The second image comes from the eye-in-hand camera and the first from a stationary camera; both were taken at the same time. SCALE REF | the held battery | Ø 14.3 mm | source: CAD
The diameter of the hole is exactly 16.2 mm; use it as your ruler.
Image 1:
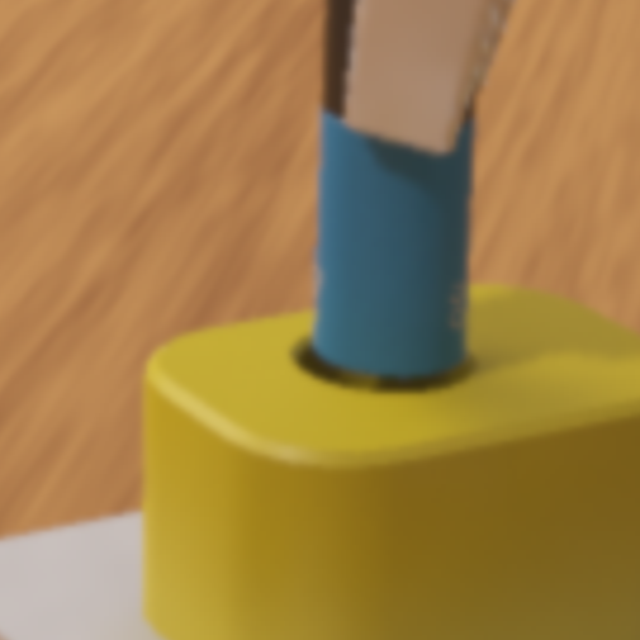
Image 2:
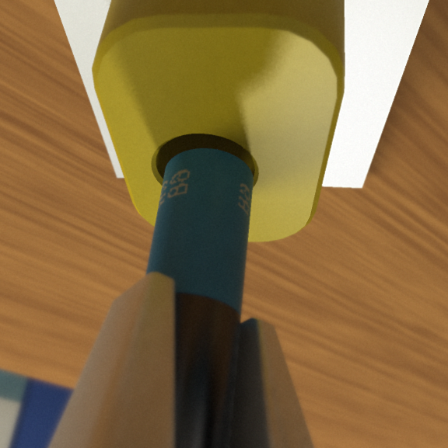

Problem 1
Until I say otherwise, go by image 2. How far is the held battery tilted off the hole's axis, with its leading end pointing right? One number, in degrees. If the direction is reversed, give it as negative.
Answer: 0

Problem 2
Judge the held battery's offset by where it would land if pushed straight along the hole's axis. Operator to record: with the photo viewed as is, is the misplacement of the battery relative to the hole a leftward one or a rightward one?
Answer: Rightward
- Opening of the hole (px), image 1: (383, 358)
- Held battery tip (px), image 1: (389, 351)
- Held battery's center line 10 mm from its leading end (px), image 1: (393, 251)
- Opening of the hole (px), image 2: (204, 171)
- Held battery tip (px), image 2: (208, 176)
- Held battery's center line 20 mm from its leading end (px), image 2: (193, 287)
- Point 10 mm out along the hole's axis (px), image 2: (197, 223)
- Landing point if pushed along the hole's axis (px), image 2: (209, 171)
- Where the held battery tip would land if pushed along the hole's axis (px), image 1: (389, 361)
